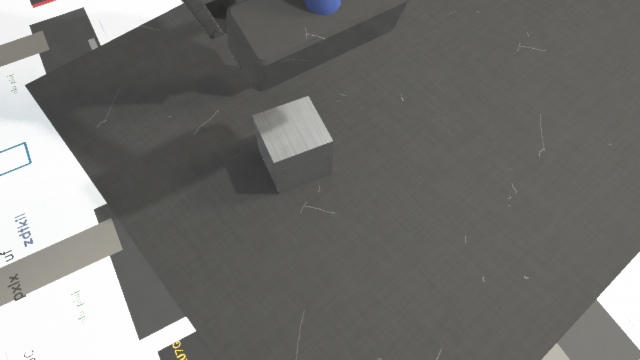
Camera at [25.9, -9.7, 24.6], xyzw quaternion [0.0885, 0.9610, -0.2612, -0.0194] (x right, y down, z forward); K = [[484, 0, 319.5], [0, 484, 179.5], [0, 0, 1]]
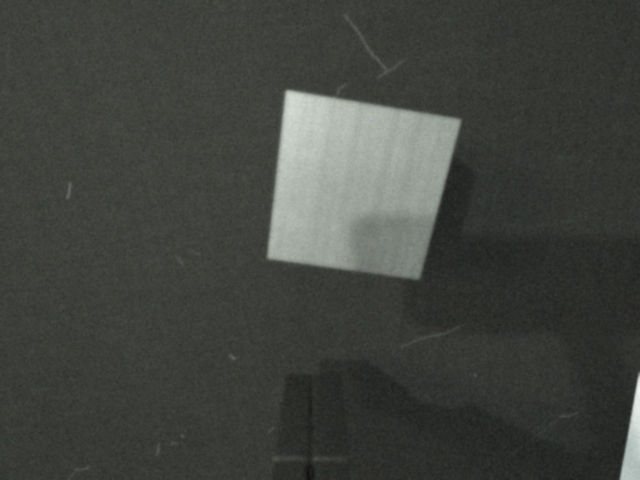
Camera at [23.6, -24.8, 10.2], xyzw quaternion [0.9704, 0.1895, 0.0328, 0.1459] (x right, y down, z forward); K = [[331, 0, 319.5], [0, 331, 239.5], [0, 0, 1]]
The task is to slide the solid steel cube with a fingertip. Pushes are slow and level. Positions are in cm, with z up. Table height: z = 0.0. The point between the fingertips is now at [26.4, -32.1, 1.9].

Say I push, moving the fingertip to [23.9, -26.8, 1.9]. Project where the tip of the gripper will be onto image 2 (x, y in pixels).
[300, 217]

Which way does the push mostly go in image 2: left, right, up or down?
up

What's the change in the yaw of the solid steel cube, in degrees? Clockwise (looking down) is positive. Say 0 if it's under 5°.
19

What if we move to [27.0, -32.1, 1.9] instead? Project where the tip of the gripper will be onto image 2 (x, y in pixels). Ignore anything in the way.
[330, 408]

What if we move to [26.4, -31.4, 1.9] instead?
[321, 383]

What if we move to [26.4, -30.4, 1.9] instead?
[334, 357]
